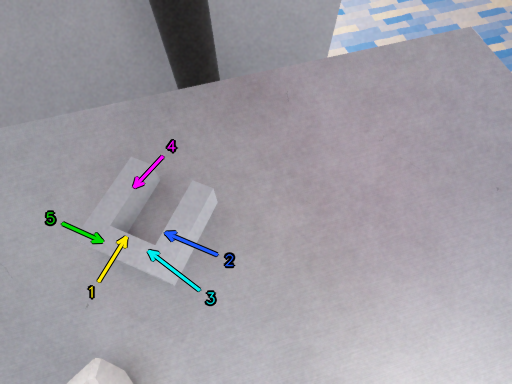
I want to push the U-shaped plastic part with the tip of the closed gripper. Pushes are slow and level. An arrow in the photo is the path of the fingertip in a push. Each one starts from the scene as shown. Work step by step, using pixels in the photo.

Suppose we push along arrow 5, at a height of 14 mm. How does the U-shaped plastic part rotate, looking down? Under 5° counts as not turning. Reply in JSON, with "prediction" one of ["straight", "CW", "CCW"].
Center of mass: (148, 225)
Path: (63, 223) to (101, 241)
Looking along the push, its line passes 28 mm right of the center of mass.
Pushing on the right turns it counterclockwise.
Answer: {"prediction": "CCW"}

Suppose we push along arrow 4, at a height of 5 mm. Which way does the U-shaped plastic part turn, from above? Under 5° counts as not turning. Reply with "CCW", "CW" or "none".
Center of mass: (148, 225)
Path: (162, 156) to (134, 186)
Looking along the push, its line passes 44 mm right of the center of mass.
Pushing on the right turns it counterclockwise.
Answer: CCW
